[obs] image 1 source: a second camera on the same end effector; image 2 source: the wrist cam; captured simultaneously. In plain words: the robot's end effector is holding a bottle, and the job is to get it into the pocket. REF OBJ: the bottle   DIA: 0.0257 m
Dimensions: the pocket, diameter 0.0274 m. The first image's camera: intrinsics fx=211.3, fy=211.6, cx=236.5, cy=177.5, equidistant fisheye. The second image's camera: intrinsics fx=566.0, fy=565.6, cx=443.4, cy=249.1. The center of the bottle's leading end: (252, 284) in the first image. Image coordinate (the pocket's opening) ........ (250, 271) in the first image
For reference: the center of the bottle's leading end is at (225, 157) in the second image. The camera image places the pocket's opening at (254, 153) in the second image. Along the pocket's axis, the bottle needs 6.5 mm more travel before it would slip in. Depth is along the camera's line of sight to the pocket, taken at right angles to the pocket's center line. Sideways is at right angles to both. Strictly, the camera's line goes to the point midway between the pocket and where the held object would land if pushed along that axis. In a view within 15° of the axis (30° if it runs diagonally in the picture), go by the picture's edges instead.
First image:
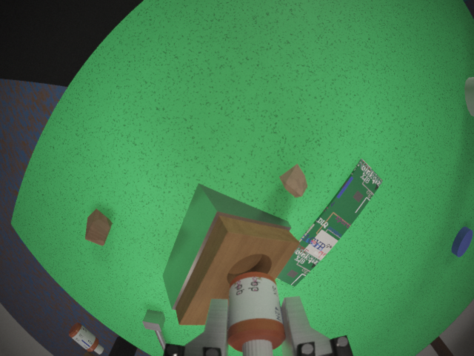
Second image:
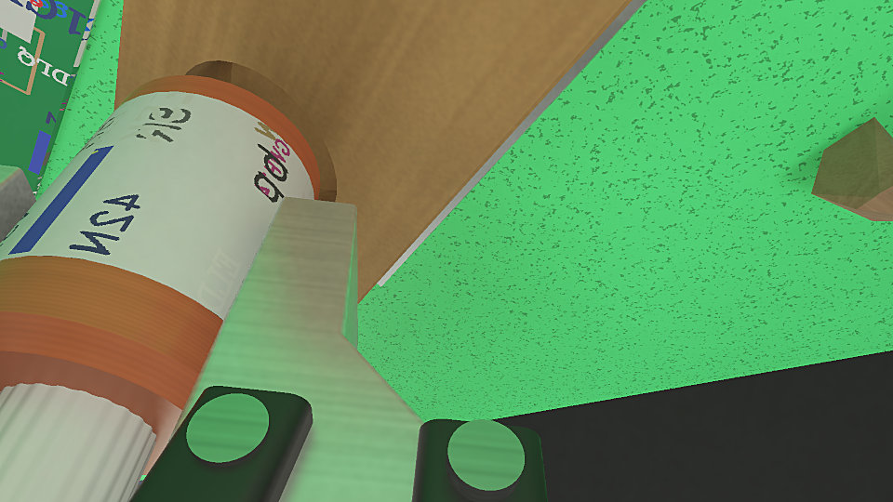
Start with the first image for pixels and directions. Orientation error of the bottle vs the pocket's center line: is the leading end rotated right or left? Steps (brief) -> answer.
Leading end at (252, 284)
30 mm back along its center line: (256, 331)
If it were straight, that would be at (278, 327)
The difference has a component of 20.6 px left
At about 2.15 px/mm, that's 20.6 / 2.15 = 9.6 mm
Its back end leans asin(9.6 / 30) = 19° that way, so its leading end points right
So: right
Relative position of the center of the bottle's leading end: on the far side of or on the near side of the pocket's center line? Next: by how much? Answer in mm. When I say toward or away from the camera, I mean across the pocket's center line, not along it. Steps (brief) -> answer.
The first image: leading end at (252, 284), pocket at (250, 271)
The second image: leading end at (225, 157), pocket at (254, 153)
Let g be the gap along the axis, d the offset away from the first image's camera, and s the offset to the right in the first image
s ≈ -2.3 mm
In the first image it looks 7.1 mm out along the axis: 0.81 g + 0.59 d + 0.01 s = 7.1
In the second image it looks -1.9 mm across the axis (down is positive): -0.91 d - 0.42 s = -1.9
Solving: g = 6.5 mm, d = 3.1 mm
So: far side, 3.1 mm
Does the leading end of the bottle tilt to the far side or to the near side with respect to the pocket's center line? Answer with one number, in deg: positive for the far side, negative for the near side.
10
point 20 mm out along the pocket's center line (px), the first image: (265, 298)
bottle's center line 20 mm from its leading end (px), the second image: (162, 270)
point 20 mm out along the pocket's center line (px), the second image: (148, 236)
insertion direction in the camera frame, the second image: [0.41, -0.61, 0.68]
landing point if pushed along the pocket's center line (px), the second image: (257, 133)
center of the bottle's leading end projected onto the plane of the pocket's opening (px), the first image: (248, 276)
